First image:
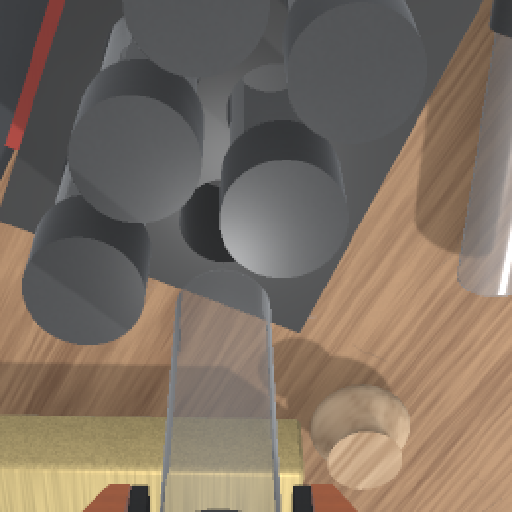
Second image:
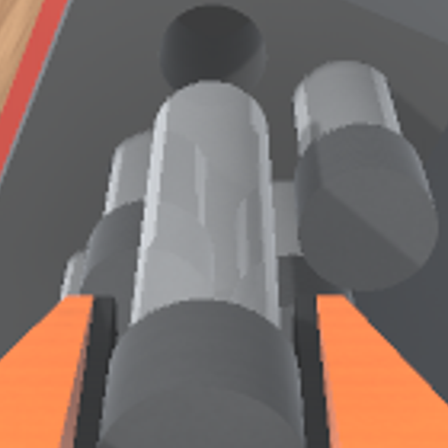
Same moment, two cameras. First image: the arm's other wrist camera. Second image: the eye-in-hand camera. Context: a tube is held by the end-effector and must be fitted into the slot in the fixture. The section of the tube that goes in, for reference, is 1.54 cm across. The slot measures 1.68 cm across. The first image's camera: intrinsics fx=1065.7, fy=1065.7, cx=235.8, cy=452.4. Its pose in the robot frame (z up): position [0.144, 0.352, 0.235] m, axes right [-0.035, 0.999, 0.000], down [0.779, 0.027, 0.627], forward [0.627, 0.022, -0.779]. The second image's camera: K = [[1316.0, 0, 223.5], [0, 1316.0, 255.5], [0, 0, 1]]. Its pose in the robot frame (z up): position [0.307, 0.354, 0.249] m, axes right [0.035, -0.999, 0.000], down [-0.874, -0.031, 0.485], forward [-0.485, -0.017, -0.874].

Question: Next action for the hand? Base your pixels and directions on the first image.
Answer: It's lined up and straight, so guide it straight in.
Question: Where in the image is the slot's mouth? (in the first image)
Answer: (224, 222)
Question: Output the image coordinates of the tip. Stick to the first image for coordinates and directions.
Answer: (223, 307)
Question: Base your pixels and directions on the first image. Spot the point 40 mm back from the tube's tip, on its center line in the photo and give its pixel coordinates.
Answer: (221, 462)
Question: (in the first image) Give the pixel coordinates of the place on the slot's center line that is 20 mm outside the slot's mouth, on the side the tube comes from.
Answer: (223, 275)
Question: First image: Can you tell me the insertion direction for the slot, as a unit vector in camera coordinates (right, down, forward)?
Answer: [0.00, -0.63, 0.78]
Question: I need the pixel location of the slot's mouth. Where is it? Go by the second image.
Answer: (212, 56)
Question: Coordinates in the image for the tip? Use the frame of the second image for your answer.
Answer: (211, 131)
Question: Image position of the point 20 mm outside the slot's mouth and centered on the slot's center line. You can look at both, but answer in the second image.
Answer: (211, 106)
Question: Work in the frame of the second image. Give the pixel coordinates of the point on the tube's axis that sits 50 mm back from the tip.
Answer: (205, 327)
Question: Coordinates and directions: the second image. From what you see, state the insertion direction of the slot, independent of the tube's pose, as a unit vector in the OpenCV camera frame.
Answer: [0.00, -0.49, 0.87]
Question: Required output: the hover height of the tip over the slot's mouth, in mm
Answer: 29.9 mm
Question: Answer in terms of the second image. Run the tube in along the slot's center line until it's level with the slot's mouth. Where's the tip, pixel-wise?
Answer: (212, 54)
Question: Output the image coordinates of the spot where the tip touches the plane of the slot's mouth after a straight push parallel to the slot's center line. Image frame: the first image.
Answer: (224, 223)
